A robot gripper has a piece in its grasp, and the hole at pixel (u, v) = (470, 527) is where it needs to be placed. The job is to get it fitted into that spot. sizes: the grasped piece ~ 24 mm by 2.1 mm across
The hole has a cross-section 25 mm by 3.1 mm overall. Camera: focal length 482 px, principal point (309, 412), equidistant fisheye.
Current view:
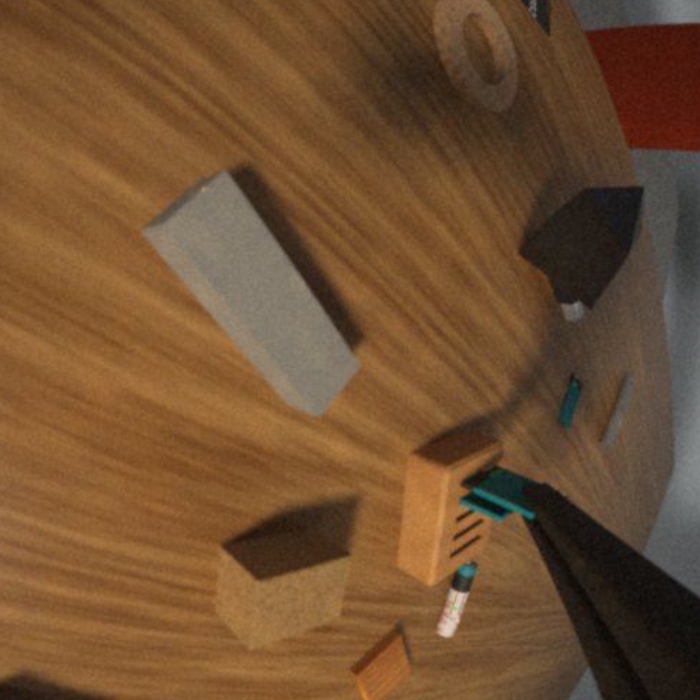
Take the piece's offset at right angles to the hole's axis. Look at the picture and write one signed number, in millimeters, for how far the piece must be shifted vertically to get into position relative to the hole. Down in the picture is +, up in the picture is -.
+21.0 mm
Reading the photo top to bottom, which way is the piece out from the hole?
Toward the top
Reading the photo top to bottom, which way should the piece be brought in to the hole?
Toward the bottom
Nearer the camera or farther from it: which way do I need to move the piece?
Farther from it.
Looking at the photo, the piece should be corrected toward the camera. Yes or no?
No
